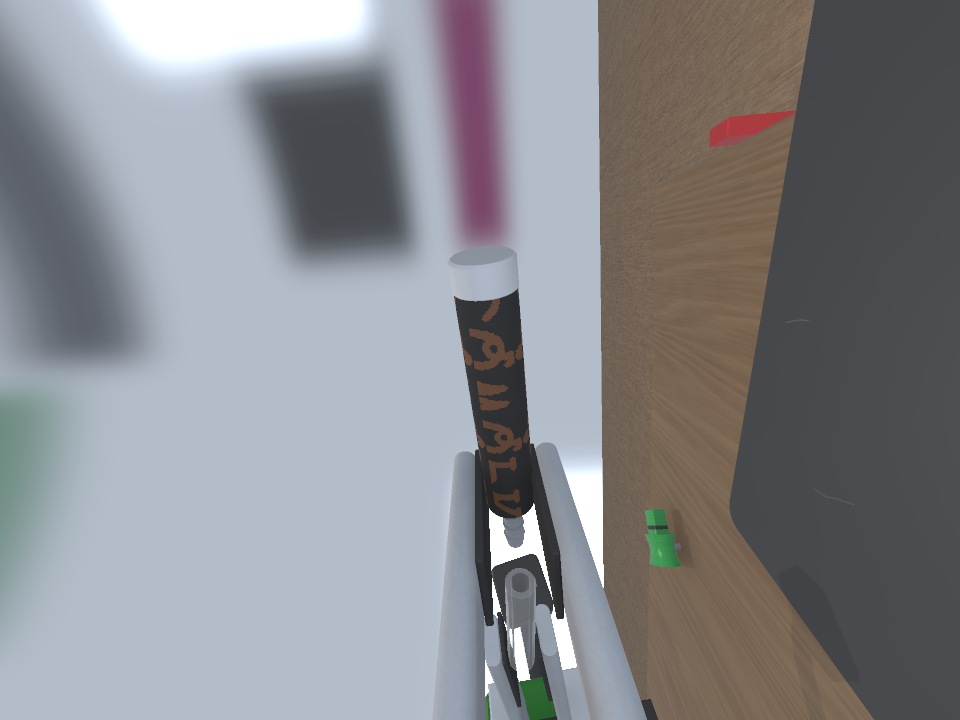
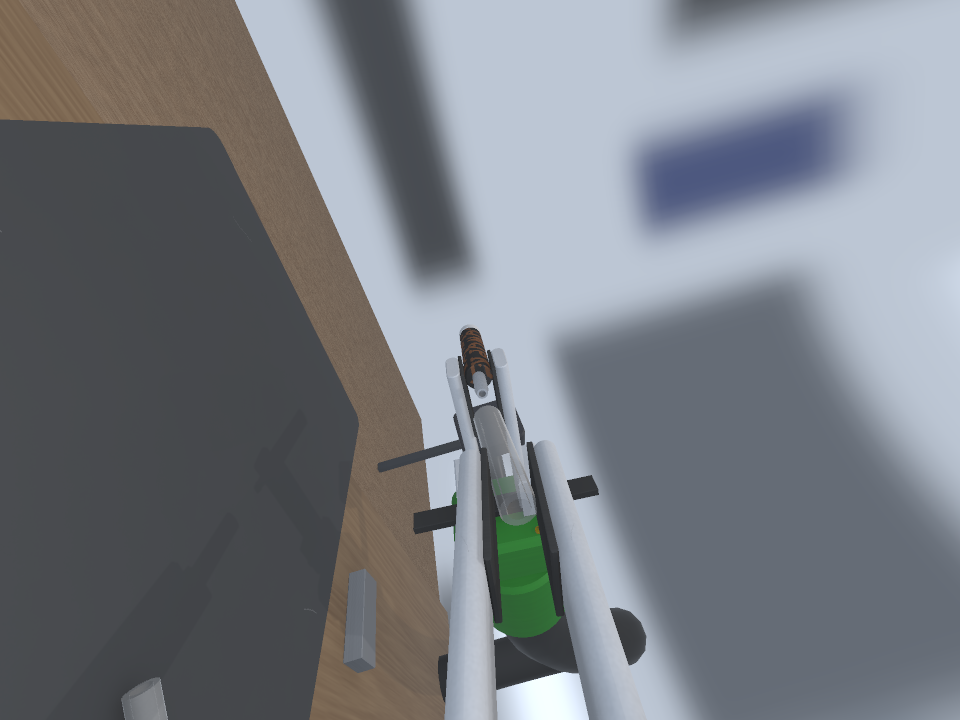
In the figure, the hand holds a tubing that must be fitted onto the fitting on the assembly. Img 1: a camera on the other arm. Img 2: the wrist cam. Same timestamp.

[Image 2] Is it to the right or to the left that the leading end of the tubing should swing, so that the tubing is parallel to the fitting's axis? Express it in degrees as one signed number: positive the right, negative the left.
+4
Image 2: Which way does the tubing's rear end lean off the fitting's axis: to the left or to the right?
right
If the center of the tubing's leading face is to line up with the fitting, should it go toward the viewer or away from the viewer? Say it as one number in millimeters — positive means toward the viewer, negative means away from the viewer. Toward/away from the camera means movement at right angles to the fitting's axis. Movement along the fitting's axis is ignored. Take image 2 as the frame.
-2.5
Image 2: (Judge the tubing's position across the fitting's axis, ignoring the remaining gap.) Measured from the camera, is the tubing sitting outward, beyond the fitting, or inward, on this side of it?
Inward
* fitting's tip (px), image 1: [515, 540]
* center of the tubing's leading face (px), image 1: [520, 582]
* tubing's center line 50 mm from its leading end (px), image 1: [521, 652]
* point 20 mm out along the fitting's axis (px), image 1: [519, 576]
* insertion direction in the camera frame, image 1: [-0.12, -0.86, -0.49]
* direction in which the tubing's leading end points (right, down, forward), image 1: [-0.05, -0.87, -0.49]
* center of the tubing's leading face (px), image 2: [487, 417]
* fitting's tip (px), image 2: [482, 393]
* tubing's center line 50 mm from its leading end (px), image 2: [516, 500]
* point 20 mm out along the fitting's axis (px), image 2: [486, 414]
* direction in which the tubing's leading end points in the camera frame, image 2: [-0.15, -0.33, 0.93]
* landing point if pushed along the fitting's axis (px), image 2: [481, 389]
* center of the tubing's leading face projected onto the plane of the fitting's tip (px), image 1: [514, 533]
